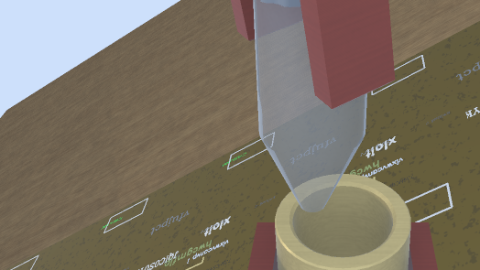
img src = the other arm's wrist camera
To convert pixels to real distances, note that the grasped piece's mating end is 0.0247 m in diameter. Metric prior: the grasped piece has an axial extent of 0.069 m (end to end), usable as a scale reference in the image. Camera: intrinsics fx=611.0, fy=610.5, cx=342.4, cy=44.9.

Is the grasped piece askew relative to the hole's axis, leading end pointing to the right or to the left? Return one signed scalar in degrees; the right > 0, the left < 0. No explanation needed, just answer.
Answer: -1
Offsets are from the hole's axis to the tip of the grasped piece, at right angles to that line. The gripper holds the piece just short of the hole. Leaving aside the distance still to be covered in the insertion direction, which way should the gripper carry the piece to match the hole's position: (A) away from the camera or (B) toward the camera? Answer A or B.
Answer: A
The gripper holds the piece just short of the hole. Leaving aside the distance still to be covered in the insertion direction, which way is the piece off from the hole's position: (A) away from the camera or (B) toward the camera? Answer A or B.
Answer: B
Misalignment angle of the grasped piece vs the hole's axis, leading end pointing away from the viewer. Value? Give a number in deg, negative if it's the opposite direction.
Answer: -2
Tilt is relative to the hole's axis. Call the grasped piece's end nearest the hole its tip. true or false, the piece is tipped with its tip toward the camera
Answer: true
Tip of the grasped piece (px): (312, 204)
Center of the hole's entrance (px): (342, 216)
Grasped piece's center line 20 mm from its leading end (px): (312, 136)
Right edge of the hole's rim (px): (392, 215)
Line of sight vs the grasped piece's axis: 50 deg
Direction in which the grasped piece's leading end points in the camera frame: [-0.02, 0.91, 0.42]
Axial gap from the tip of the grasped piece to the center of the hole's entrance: 8 mm
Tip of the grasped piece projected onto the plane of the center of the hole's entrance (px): (313, 228)
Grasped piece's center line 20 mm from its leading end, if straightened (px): (310, 137)
